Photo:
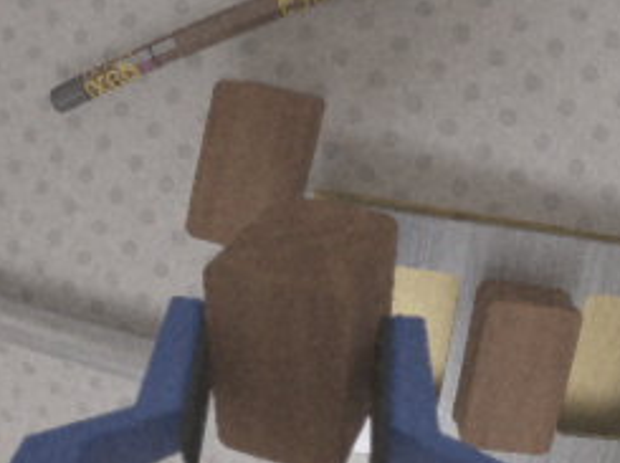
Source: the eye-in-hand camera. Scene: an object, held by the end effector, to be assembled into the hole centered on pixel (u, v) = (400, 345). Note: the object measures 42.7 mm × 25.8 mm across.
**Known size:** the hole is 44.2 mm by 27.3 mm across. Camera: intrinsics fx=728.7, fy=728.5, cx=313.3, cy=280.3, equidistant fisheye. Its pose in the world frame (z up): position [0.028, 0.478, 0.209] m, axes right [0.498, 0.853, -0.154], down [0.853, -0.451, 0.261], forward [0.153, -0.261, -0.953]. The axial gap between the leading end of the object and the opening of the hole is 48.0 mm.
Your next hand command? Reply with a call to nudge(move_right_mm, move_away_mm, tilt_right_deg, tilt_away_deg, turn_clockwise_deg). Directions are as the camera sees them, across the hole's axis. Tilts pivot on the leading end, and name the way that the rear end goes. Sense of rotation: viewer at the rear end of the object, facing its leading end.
nudge(16.3, 28.8, 17, -16, 2)
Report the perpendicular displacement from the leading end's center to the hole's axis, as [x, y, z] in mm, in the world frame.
[33.0, 0.1, -1.6]
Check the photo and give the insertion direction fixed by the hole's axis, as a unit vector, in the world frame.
[-0.05, -0.06, -1.00]
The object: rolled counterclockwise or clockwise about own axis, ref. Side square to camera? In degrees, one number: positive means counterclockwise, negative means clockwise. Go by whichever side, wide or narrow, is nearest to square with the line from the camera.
+26
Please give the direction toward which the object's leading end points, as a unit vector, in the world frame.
[-0.13, 0.33, -0.94]
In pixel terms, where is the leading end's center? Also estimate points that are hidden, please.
(331, 296)
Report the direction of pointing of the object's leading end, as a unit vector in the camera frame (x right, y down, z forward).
[0.36, -0.50, 0.79]
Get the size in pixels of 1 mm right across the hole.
3.6
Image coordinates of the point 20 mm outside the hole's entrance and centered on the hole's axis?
(403, 373)
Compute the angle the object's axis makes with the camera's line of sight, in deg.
38 degrees
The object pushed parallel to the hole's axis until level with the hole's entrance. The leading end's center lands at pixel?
(341, 243)
